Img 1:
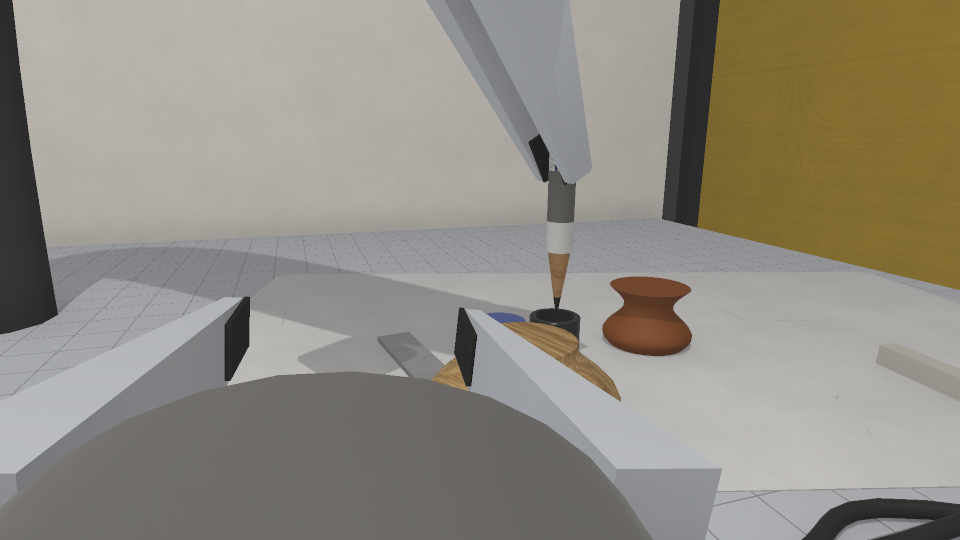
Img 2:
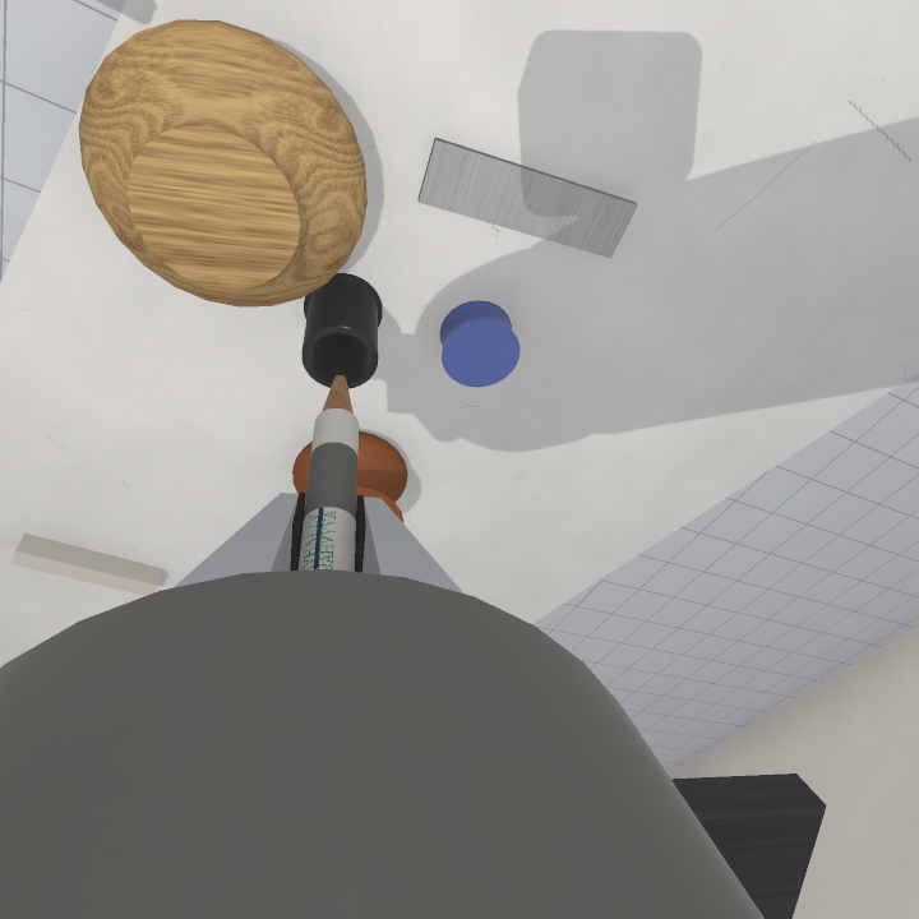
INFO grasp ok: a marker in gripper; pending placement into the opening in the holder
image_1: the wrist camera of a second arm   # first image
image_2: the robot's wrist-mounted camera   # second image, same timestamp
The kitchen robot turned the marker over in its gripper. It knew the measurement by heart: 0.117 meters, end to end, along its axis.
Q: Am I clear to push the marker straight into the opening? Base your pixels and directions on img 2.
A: Yes. It's lined up and straight, so guide it straight in.
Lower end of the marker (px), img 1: [556, 310]
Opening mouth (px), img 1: [554, 315]
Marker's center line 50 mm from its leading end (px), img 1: [560, 219]
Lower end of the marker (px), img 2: [341, 366]
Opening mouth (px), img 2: [340, 359]
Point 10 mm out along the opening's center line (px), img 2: [339, 375]
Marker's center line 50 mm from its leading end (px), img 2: [334, 461]
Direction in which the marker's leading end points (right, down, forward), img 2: [-0.10, -0.68, 0.73]
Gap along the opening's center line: 2.3 mm
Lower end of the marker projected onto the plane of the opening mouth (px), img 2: [341, 363]
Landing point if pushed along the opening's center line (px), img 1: [556, 314]
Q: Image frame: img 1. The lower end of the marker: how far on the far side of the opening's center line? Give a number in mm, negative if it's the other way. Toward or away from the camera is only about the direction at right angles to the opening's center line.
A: 1.3
